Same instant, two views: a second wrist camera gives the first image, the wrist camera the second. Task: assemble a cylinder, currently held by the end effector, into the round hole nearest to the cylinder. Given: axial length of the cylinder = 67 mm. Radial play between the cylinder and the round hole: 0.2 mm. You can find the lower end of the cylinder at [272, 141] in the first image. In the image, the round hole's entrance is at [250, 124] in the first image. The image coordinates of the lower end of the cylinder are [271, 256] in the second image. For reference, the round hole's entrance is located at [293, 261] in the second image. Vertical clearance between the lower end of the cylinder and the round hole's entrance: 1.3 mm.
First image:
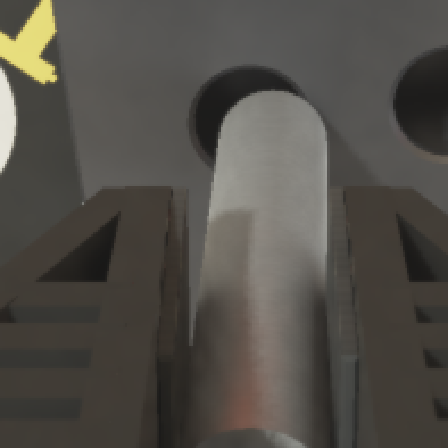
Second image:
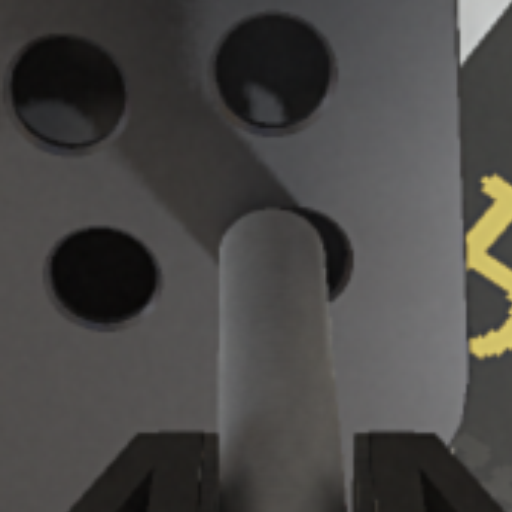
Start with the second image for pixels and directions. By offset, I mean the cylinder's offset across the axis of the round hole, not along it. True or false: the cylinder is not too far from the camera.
True
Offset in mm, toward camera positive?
1.3 mm
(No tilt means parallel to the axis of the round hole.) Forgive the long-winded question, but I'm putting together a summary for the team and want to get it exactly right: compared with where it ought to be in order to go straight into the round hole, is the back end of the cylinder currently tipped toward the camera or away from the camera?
Away
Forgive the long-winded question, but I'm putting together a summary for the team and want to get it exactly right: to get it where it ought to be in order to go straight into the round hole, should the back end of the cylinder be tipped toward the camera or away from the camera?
Toward
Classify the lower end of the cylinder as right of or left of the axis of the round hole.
Left
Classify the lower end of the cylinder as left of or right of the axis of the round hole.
Left
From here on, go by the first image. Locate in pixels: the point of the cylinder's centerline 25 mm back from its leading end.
[266, 245]
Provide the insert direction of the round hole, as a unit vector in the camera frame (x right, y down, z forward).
[0.01, -0.47, 0.88]
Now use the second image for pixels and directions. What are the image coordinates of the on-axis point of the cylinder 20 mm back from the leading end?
[276, 368]
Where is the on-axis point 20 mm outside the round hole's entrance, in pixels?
[295, 367]
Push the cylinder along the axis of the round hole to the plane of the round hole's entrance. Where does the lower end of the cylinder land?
[271, 250]
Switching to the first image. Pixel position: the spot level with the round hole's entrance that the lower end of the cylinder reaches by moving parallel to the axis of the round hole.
[272, 136]
